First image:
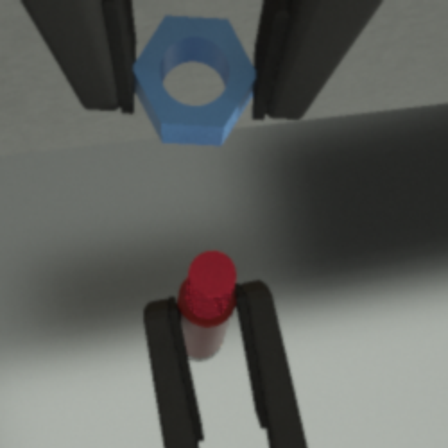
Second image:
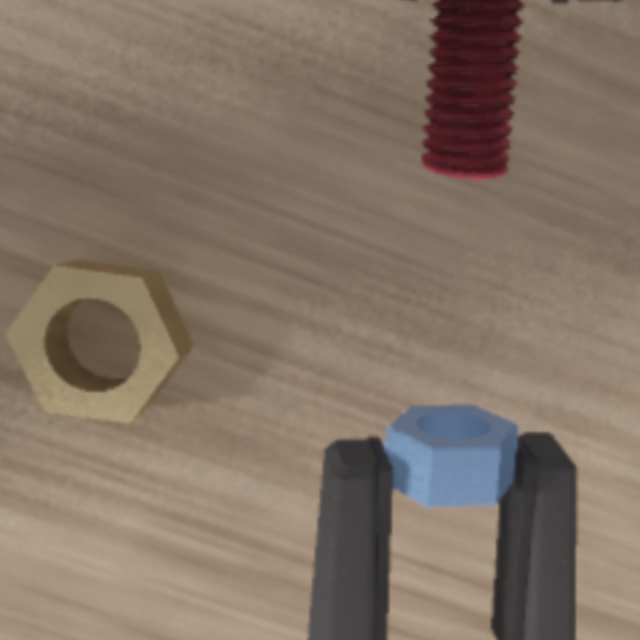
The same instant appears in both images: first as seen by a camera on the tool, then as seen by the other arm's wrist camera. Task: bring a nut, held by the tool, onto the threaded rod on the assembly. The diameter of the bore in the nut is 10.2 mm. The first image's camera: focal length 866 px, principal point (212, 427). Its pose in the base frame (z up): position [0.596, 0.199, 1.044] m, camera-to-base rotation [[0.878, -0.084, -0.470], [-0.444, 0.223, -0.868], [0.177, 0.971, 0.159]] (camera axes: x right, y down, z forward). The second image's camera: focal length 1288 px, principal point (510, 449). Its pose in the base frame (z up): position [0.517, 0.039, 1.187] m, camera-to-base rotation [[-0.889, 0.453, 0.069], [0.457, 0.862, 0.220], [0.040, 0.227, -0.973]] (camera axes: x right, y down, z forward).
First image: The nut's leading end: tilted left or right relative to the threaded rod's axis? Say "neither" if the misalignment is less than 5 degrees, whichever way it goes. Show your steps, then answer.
Leading end at (193, 94)
10 mm back along its center line: (195, 66)
If it were straight, that would be at (195, 62)
The difference has a component of 0.0 px right
At about 6.91 px/mm, that's 0.0 / 6.91 = 0.0 mm
Its back end leans asin(0.0 / 10) = 0° that way
So: neither

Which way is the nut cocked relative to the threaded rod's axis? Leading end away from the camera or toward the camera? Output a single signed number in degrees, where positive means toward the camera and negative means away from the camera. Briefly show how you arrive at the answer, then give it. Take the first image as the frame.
Leading end at (193, 94)
10 mm back along its center line: (195, 66)
If it were straight, that would be at (195, 62)
The difference has a component of 4.6 px toward the camera
At about 6.61 px/mm, that's 4.6 / 6.61 = 0.7 mm
Its back end leans asin(0.7 / 10) = 4° that way, so its leading end points away from the camera
So: -4

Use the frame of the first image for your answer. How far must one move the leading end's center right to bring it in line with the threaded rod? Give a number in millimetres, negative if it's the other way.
7.5

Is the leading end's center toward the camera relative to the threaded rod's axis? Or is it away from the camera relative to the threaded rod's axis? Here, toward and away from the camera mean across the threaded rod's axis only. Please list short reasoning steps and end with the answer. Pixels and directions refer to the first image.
The first image: leading end at (193, 94), threaded rod at (212, 273)
The second image: leading end at (453, 424), threaded rod at (464, 168)
Let g be the gap along the axis, d the offset away from the first image's camera, and s the offset to the right in the first image
s ≈ -7.5 mm
In the first image it looks 26.4 mm out along the axis: 0.26 g + 0.96 d + 0.08 s = 26.4
In the second image it looks 34.2 mm out along the axis: 0.97 g - 0.23 d + 0.08 s = 34.2
Solving: g = 40.0 mm, d = 17.3 mm
So: Away

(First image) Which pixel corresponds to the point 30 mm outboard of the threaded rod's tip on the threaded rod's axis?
(222, 227)

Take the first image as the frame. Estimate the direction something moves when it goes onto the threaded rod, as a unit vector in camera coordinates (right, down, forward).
[-0.06, 0.08, 1.00]

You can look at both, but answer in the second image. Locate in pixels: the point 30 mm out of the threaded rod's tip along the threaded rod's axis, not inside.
(443, 415)

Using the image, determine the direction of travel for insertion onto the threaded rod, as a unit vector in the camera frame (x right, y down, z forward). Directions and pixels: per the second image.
[0.10, -0.89, -0.44]

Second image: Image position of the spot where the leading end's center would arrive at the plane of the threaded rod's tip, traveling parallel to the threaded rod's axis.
(479, 132)

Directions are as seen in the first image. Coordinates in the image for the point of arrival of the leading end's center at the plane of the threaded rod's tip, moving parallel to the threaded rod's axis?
(186, 185)

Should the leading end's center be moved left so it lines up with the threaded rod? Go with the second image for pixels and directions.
Yes

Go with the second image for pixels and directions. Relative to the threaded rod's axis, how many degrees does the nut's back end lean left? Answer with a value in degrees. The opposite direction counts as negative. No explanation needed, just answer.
-1
